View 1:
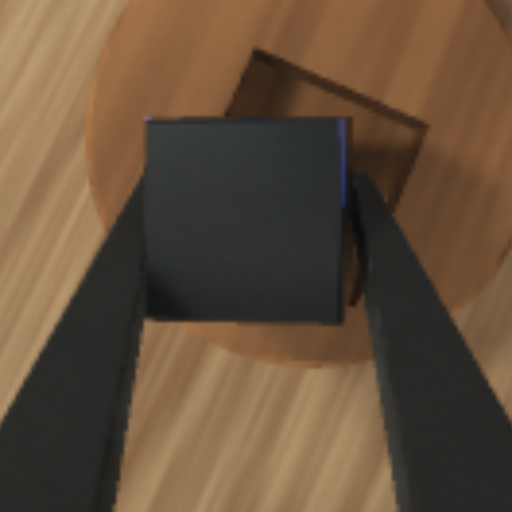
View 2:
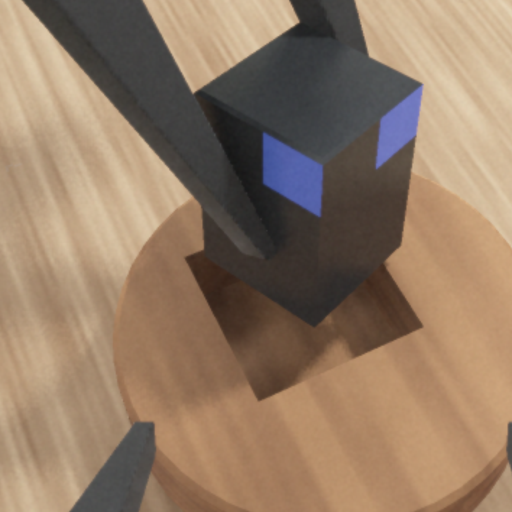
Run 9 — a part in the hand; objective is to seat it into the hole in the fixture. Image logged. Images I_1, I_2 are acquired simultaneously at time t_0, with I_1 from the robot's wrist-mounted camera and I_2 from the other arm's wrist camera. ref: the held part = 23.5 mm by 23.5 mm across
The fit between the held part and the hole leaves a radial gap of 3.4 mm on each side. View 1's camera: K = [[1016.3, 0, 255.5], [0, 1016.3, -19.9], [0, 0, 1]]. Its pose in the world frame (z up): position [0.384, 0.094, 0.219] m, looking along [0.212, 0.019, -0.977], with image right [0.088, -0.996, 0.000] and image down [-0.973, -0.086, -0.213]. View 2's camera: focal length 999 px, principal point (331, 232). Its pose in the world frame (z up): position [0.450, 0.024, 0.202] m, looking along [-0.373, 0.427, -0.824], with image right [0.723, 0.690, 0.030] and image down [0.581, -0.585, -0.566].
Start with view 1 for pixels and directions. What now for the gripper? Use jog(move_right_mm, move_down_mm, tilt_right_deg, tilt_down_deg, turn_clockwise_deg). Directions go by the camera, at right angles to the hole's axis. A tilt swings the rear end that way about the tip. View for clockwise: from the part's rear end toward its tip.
jog(4.3, -3.1, 8, -5, 24)
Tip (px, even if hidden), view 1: (276, 194)
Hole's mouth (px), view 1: (303, 173)
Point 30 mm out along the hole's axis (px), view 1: (314, 167)
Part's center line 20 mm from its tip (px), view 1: (258, 207)
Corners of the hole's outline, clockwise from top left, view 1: (254, 46), (430, 124), (355, 308), (174, 224)
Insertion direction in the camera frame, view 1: [0.00, 0.21, 0.98]
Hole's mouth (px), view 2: (301, 291)
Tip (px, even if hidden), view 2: (303, 253)
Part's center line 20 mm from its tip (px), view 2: (307, 165)
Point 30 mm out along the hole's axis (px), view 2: (303, 183)
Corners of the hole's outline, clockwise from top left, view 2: (184, 257), (339, 195), (424, 327), (258, 401)
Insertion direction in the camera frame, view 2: [-0.03, 0.57, 0.82]
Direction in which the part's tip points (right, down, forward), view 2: [-0.04, 0.69, 0.72]
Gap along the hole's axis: 3.7 mm
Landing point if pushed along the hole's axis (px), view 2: (303, 265)
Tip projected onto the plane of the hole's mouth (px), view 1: (276, 194)
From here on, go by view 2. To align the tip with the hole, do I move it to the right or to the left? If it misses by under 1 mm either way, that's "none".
none
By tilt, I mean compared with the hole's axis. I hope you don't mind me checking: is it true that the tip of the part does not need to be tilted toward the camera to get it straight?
Yes
